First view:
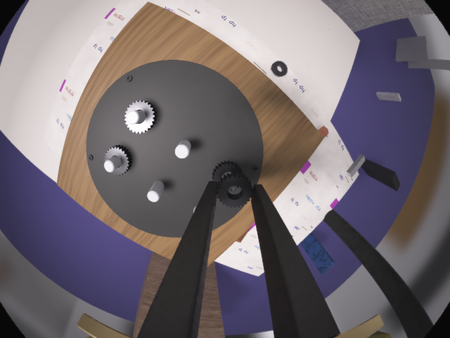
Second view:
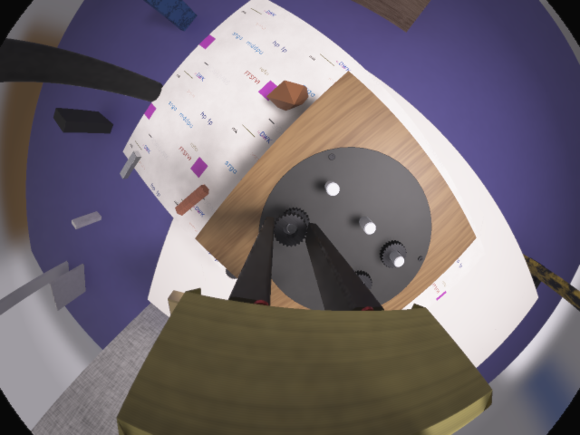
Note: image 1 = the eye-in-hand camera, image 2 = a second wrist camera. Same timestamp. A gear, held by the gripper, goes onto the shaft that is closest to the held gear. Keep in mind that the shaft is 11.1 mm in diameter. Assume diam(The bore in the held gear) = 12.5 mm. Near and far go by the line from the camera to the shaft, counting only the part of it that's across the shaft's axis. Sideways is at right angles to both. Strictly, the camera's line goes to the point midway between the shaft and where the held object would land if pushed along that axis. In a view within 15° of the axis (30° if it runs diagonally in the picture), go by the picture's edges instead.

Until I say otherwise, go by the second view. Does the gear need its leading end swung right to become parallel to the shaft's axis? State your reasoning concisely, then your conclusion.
Leading end at x=289, y=227
10 mm back along its center line: x=290, y=231
If it were straight, that would be at x=288, y=231
The difference has a component of 1.9 px right
At about 1.23 px/mm, that's 1.9 / 1.23 = 1.5 mm
Its tail end leans asin(1.5 / 10) = 9° that way, so its leading end points left
Answer: Yes
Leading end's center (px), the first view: x=234, y=187
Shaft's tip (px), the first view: x=230, y=184
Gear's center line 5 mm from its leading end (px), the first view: x=234, y=190
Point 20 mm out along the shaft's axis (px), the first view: x=235, y=196
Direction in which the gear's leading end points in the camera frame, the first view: [0.03, -0.33, 0.94]
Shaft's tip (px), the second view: x=292, y=228
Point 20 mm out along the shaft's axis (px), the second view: x=290, y=236
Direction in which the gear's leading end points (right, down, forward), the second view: [-0.05, -0.27, 0.96]
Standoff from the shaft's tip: 2.6 mm
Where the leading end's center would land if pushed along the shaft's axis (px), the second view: x=290, y=226
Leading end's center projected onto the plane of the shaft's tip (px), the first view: x=233, y=186

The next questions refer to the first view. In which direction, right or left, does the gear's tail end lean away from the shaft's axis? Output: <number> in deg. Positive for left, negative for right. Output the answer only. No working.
9

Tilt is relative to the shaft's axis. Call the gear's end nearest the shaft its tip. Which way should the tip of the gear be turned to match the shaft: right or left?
Left

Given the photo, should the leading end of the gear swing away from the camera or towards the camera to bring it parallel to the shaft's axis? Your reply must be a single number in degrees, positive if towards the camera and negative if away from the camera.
4

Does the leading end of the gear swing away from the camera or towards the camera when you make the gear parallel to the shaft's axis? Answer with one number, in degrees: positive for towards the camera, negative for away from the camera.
4
